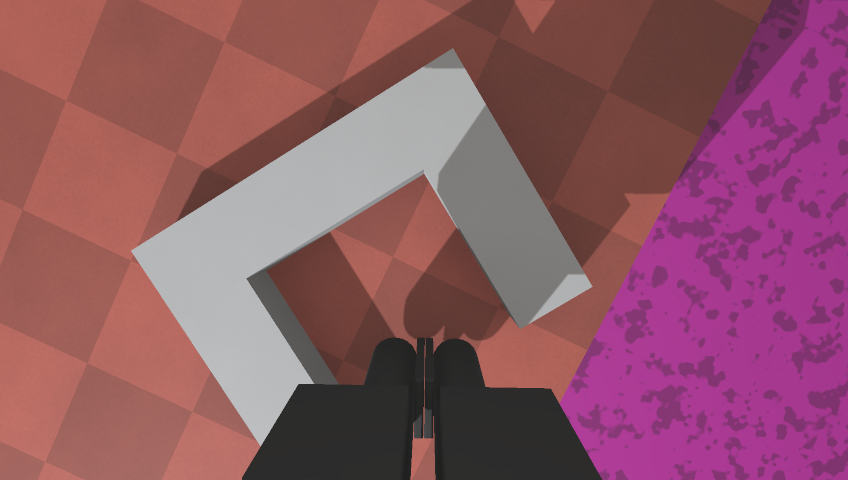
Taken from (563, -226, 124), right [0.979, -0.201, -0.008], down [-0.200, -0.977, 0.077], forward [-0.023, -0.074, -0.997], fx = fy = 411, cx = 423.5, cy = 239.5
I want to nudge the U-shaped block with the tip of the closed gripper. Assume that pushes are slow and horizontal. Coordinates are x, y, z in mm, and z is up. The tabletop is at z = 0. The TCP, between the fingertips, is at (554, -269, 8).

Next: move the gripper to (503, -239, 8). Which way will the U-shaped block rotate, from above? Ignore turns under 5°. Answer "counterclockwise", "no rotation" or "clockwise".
clockwise

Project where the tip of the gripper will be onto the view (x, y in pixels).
(231, 294)

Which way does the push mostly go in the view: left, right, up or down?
left

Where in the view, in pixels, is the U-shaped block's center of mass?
(352, 244)

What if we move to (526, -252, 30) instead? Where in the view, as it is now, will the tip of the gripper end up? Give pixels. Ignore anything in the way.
(293, 348)
